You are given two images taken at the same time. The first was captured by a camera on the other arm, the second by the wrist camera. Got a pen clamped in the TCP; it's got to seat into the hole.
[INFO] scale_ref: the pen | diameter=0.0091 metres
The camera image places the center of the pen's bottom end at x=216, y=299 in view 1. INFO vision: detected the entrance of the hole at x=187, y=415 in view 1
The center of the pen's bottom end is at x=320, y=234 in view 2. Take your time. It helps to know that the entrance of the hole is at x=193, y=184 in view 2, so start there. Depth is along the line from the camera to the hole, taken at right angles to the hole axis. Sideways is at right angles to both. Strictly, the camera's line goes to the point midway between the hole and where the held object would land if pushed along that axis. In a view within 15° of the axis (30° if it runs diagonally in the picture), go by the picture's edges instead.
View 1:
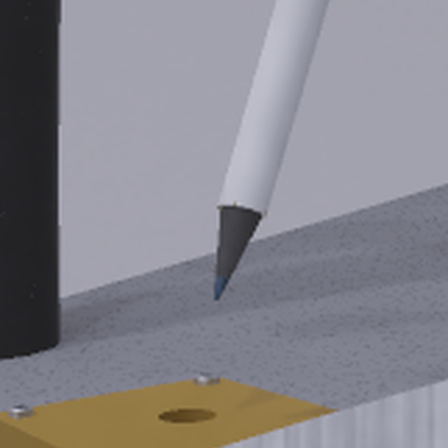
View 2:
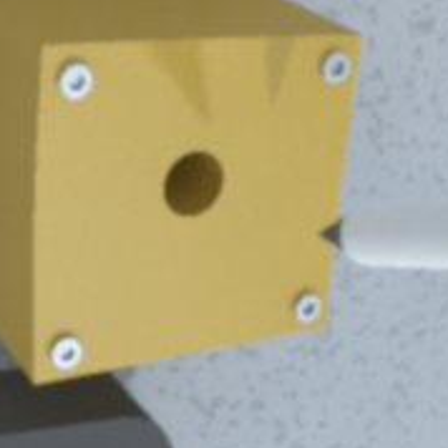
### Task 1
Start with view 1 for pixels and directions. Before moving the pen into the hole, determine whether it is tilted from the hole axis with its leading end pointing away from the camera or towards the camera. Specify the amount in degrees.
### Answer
18 degrees towards
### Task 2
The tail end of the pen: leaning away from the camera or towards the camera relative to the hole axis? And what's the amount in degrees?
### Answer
18 degrees away
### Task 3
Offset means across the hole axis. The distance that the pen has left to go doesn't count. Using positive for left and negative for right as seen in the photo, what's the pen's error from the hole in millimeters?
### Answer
-5.2 mm
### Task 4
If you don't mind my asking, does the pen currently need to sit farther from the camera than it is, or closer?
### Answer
farther
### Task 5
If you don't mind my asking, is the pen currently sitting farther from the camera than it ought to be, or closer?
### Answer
closer
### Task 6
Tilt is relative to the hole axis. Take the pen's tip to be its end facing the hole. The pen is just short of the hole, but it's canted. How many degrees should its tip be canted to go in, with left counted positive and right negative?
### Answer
-15°
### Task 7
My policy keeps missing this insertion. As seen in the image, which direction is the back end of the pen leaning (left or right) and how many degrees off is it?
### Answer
Right, 15 degrees
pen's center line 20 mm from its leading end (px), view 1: x=247, y=190
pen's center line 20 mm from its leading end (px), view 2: x=380, y=234
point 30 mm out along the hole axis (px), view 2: x=281, y=252
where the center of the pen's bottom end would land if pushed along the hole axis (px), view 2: x=247, y=182
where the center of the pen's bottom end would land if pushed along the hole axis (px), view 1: x=213, y=426
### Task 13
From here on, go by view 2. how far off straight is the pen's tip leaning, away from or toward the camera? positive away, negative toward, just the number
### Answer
+19°
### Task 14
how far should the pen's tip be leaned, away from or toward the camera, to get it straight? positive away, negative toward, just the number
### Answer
-19°
